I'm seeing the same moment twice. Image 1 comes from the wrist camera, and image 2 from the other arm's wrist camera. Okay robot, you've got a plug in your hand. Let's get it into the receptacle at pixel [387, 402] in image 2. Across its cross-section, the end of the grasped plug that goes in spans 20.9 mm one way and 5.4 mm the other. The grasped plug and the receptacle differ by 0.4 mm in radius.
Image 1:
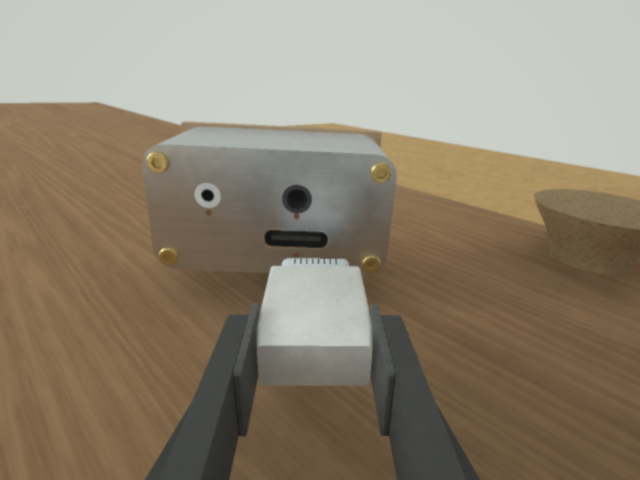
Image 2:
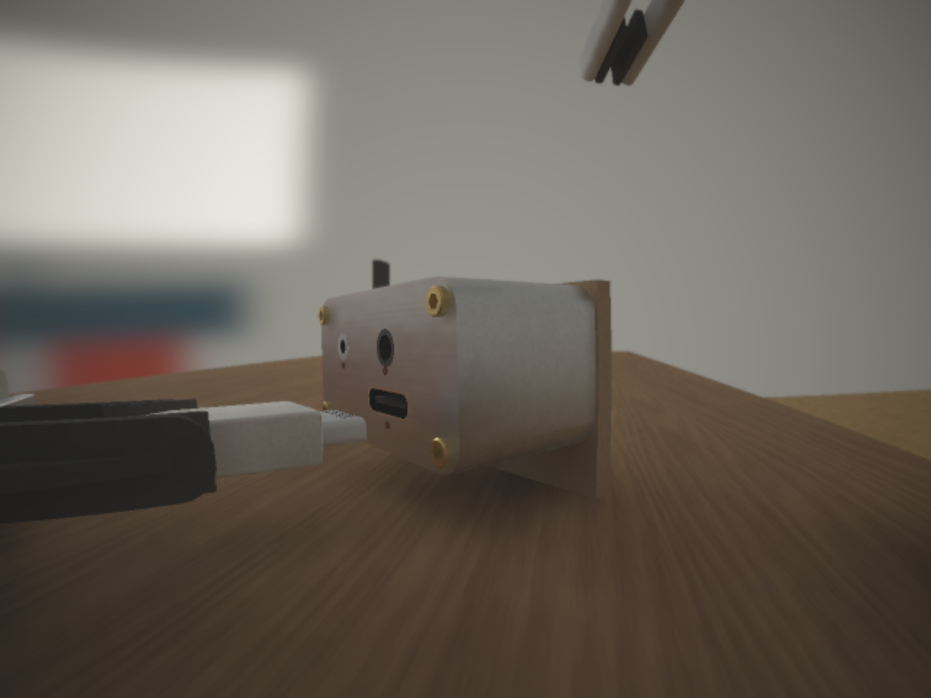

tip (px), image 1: [315, 266]
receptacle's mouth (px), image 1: [296, 239]
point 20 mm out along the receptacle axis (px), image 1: [292, 265]
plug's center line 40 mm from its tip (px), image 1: [314, 347]
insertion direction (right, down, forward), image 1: [-0.02, -0.40, 0.92]
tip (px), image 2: [348, 424]
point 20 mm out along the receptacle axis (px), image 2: [313, 410]
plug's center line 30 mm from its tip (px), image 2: [220, 438]
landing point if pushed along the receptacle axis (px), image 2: [400, 418]
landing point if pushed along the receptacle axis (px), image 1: [315, 248]

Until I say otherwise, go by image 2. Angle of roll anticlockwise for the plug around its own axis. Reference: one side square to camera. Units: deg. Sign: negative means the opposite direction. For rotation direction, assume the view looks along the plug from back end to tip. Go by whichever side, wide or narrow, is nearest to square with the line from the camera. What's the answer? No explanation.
-10

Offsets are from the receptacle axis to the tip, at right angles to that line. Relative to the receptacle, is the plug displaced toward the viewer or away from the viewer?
Toward the viewer

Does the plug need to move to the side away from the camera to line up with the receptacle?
Yes

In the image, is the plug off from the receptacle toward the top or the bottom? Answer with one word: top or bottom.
bottom

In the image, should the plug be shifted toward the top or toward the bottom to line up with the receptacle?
Toward the top

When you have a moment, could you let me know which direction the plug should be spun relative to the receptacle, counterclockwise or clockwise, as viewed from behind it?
Clockwise

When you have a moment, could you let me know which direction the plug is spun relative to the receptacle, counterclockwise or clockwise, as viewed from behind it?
Counterclockwise

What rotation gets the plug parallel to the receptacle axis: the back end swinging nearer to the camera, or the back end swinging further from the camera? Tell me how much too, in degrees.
0°

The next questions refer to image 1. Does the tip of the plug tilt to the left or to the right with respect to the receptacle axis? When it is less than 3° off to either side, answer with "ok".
ok
